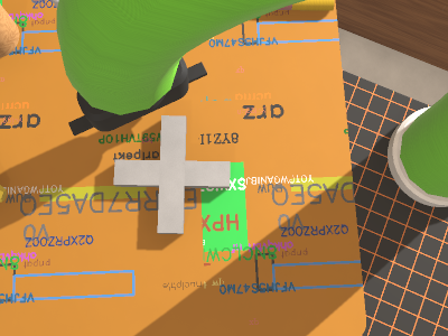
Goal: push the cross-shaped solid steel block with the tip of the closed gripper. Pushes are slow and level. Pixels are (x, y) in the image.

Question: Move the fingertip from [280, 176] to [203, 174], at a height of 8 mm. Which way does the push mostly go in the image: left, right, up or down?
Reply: left

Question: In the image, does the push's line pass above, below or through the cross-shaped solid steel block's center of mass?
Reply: Through it

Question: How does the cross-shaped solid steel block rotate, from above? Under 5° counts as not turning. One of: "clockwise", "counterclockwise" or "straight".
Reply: straight
